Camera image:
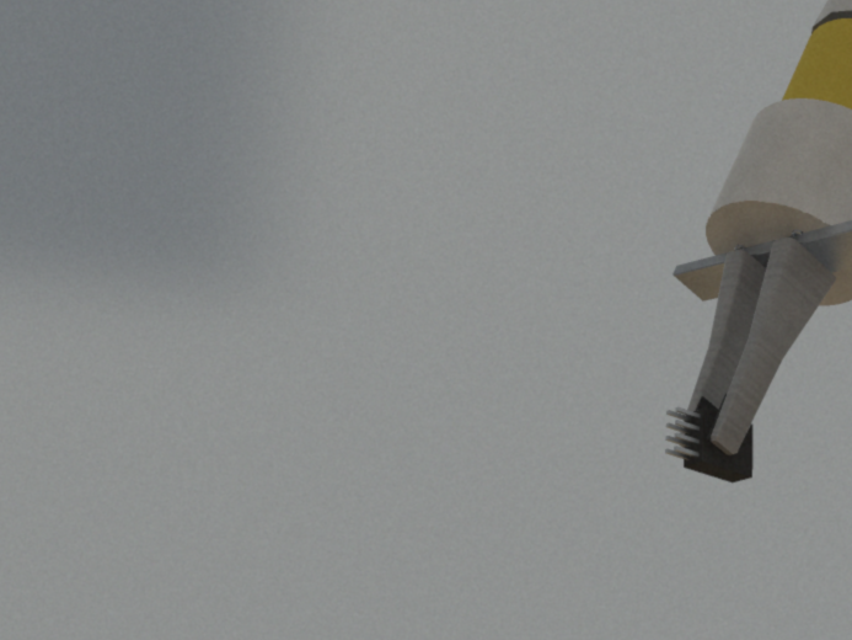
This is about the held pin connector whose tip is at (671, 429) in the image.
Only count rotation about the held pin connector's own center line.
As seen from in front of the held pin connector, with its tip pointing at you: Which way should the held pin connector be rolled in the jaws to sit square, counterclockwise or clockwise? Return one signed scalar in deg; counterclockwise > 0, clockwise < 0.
-9

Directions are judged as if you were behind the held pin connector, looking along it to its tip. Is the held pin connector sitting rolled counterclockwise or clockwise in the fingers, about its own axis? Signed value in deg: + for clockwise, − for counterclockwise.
9
